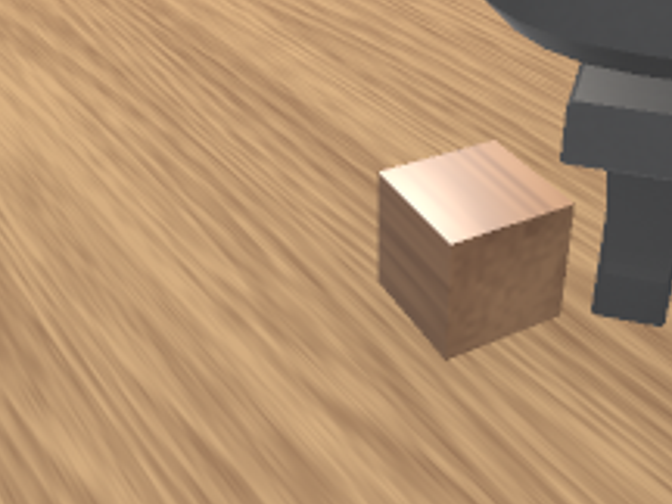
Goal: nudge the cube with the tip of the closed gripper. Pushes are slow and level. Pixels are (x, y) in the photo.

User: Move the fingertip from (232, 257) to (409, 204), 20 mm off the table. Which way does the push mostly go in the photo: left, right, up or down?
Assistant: right

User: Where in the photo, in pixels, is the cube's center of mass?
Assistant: (471, 245)

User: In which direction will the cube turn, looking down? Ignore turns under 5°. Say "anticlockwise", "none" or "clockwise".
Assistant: clockwise
